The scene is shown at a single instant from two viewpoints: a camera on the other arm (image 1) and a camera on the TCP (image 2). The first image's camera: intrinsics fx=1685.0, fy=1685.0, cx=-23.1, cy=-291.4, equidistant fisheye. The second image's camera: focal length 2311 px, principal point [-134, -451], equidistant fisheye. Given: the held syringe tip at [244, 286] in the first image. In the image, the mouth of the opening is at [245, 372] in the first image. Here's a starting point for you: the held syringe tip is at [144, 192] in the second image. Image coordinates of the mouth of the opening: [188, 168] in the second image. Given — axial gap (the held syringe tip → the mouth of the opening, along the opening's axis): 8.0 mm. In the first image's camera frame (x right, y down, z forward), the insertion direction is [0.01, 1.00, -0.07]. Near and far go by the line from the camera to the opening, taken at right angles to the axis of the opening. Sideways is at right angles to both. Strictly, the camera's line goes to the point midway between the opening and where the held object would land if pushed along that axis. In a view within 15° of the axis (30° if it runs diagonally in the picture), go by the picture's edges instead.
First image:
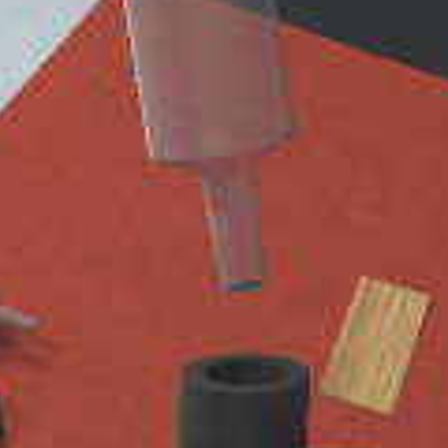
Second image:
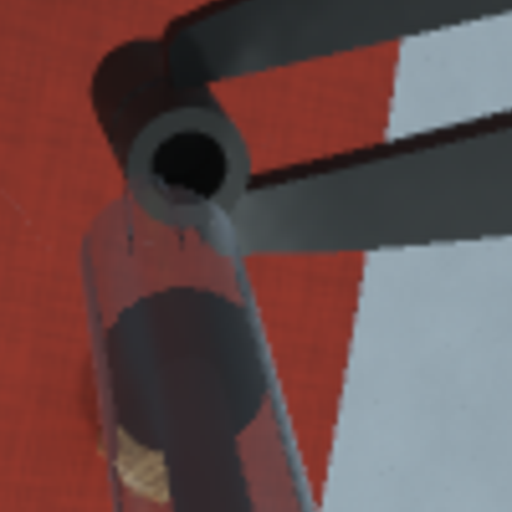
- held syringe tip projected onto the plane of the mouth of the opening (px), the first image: [243, 355]
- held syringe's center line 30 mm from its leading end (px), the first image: [202, 17]
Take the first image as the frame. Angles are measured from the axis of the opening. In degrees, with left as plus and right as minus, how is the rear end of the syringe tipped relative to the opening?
+9°
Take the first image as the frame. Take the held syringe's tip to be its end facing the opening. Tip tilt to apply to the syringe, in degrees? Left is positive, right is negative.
+9°
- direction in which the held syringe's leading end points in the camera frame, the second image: [0.02, -0.15, 0.99]
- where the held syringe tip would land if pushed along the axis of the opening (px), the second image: [135, 174]
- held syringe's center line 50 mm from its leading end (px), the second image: [195, 427]
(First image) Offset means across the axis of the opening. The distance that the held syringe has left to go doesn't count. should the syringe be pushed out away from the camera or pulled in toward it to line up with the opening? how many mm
pulled in toward the camera, 5.8 mm
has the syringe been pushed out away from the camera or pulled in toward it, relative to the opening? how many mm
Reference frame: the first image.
pushed out away from the camera, 5.8 mm
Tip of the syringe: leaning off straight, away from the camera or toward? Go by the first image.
Toward
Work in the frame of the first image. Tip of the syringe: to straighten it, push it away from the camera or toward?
Away
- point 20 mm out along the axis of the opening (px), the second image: [216, 216]
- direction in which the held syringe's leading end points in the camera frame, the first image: [0.16, 0.98, -0.13]
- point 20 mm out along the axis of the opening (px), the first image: [248, 191]
